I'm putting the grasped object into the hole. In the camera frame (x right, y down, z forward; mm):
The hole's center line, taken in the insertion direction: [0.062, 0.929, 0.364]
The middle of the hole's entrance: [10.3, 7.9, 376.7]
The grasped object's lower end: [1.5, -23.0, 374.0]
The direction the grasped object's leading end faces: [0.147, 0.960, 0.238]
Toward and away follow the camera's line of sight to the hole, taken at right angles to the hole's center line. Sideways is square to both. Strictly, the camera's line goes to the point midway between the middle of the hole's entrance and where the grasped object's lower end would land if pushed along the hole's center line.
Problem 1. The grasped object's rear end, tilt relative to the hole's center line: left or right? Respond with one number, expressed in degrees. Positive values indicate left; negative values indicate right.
5

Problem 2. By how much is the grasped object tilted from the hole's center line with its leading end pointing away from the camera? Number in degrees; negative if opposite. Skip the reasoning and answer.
-7

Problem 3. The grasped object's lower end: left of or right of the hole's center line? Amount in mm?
left, 7 mm

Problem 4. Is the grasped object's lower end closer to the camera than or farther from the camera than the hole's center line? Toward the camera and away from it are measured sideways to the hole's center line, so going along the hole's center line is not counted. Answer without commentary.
farther
